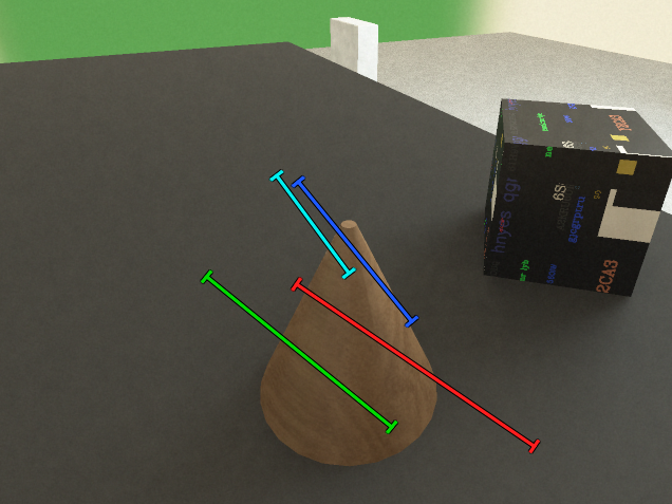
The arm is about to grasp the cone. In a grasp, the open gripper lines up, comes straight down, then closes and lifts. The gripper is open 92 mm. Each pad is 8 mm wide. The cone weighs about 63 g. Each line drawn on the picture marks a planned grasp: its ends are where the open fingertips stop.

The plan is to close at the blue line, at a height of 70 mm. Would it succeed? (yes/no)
yes
